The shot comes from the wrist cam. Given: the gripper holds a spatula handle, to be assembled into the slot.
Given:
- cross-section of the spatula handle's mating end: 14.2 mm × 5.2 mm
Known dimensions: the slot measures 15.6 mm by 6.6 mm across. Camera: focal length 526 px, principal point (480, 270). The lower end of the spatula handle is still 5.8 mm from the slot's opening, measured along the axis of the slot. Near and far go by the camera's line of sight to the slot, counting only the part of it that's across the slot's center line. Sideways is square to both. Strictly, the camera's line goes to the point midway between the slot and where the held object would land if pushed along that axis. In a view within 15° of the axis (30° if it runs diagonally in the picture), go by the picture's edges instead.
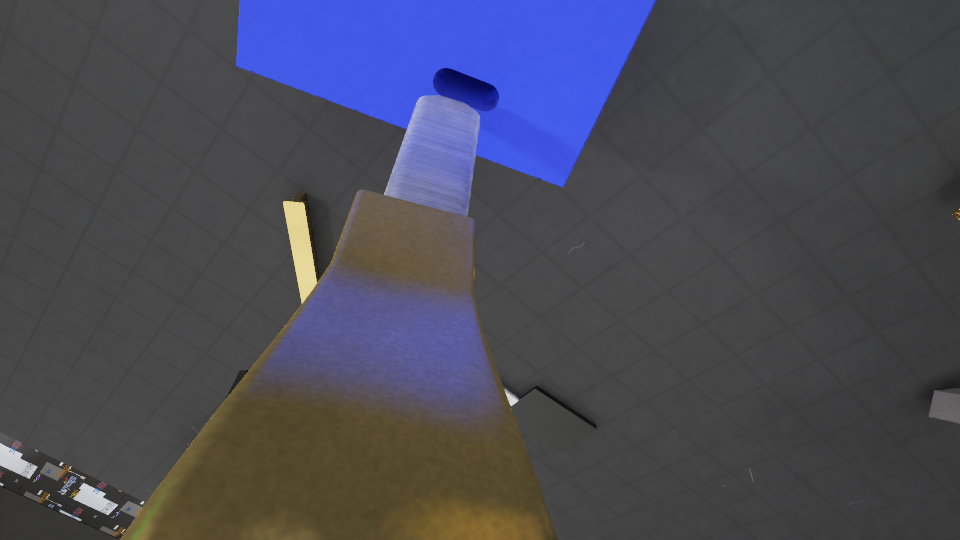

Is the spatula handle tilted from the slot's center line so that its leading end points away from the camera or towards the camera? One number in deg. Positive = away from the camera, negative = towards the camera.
-4
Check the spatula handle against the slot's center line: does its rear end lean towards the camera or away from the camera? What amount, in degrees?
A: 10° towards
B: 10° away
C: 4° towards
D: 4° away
D
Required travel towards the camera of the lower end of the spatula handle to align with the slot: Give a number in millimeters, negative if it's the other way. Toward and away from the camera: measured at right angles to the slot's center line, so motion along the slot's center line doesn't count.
2.7
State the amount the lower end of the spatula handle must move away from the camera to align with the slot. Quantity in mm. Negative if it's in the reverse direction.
-2.7
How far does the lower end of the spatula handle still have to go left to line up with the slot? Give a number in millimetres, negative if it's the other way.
-1.7
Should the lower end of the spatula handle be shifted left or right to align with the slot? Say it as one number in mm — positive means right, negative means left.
1.7
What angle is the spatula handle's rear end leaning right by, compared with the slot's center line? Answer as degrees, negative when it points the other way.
5
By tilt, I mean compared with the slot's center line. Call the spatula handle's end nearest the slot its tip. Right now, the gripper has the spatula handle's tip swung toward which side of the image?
Left
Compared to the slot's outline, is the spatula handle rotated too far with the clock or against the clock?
against
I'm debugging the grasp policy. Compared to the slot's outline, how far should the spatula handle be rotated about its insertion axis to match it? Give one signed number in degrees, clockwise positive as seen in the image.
2°
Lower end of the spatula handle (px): (450, 105)
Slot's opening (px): (466, 90)
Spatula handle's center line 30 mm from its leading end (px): (432, 178)
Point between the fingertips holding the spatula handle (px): (407, 241)
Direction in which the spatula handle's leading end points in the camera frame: [0.06, -0.67, 0.74]
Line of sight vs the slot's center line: 19°
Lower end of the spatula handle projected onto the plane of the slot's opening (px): (454, 97)
